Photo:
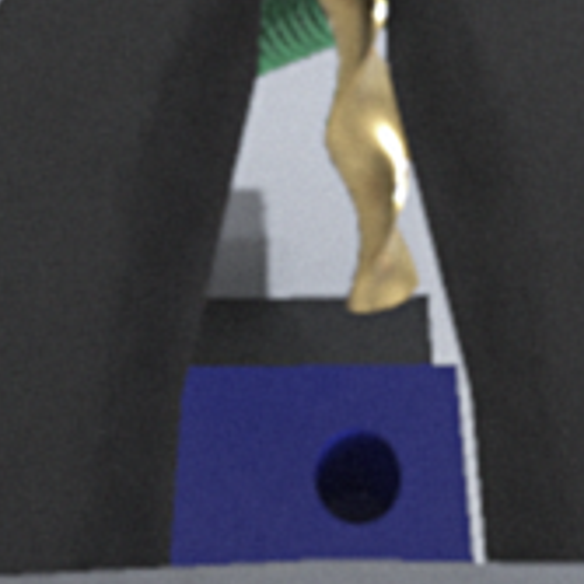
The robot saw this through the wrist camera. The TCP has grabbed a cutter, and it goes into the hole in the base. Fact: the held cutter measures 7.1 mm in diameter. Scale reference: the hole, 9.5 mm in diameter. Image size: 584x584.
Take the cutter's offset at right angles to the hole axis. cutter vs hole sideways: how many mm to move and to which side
1.8 mm, left
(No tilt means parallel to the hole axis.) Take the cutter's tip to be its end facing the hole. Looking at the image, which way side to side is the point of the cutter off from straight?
Right
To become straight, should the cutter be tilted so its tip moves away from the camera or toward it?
It should be tilted so its tip moves away from the camera.
